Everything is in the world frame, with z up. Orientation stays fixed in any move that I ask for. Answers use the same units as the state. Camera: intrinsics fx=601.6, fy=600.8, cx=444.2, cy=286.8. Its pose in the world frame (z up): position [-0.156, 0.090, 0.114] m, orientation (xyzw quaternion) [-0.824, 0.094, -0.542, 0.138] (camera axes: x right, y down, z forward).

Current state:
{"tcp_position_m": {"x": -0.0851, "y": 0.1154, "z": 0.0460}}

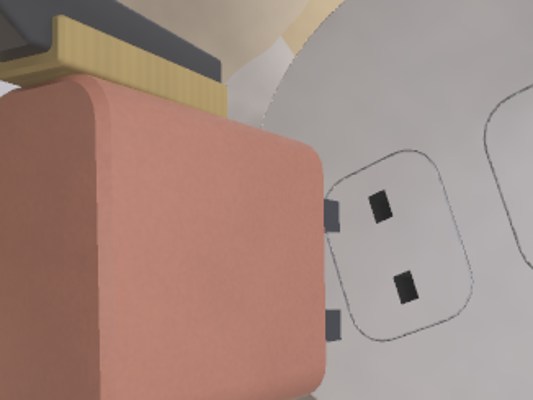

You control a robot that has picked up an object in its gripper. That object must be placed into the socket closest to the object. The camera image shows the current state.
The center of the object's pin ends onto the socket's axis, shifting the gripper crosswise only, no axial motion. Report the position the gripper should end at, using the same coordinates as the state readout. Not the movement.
{"x": -0.0851, "y": 0.1227, "z": 0.0459}

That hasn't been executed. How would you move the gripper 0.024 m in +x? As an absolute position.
{"x": -0.0611, "y": 0.1154, "z": 0.0460}
